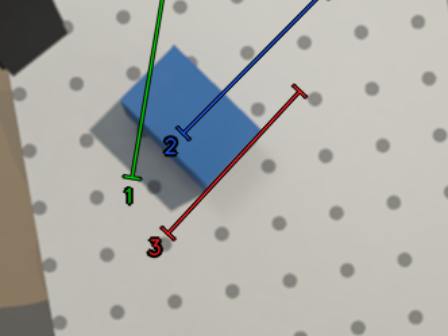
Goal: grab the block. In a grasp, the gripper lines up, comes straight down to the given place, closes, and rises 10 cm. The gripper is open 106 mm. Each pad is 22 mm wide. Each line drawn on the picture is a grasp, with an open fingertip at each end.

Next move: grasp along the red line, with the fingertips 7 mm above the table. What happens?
It's held firmly, and lifts cleanly.
